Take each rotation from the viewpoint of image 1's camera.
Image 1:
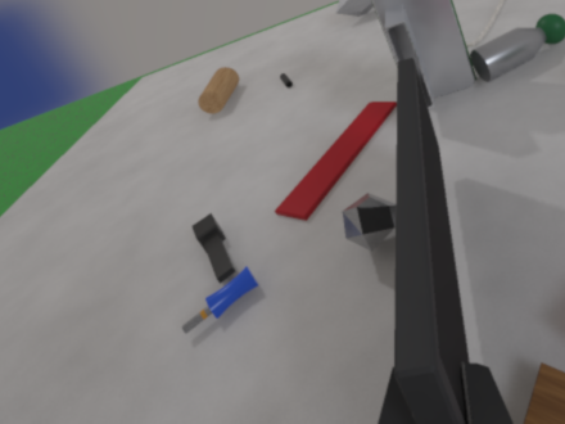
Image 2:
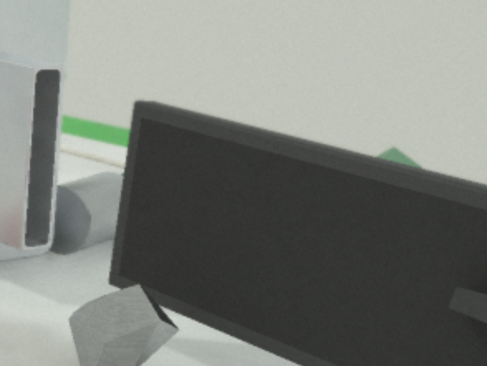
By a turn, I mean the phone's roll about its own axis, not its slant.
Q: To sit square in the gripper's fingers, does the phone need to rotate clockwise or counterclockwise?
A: clockwise
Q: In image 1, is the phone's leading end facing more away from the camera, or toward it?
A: away
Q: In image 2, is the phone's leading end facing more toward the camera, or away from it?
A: away
